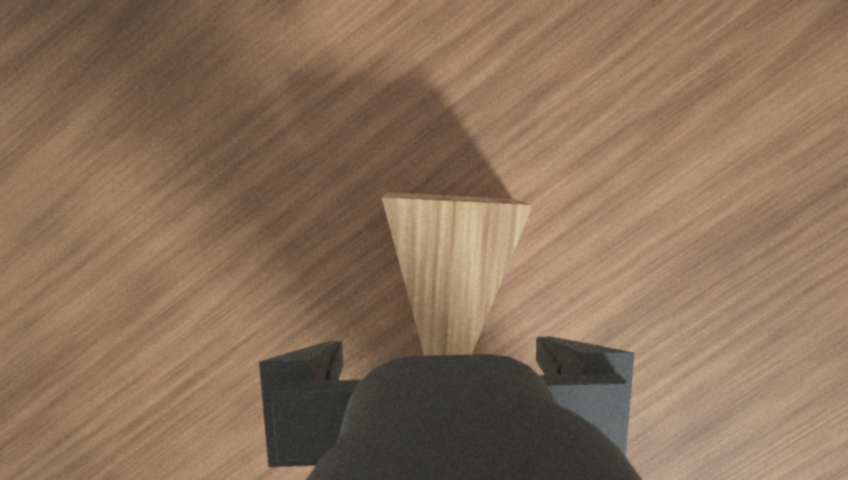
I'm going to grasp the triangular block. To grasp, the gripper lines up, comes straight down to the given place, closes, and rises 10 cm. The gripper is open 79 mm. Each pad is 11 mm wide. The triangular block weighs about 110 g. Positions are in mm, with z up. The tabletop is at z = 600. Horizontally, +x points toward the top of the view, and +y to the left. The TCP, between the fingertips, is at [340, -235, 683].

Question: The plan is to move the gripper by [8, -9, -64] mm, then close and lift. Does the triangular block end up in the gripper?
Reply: Yes.

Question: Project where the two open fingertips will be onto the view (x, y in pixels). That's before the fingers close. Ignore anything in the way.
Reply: [377, 289] and [518, 286]

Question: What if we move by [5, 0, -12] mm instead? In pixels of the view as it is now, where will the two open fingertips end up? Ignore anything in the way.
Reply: [347, 331] and [528, 327]

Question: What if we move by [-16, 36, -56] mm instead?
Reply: [295, 335] and [439, 331]

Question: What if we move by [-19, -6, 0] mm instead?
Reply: [359, 394] and [547, 389]

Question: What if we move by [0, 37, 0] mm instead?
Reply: [252, 354] and [446, 349]

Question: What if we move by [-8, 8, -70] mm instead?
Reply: [350, 312] and [486, 309]

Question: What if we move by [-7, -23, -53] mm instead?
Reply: [403, 321] and [548, 318]

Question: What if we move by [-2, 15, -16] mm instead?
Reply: [316, 342] and [492, 338]
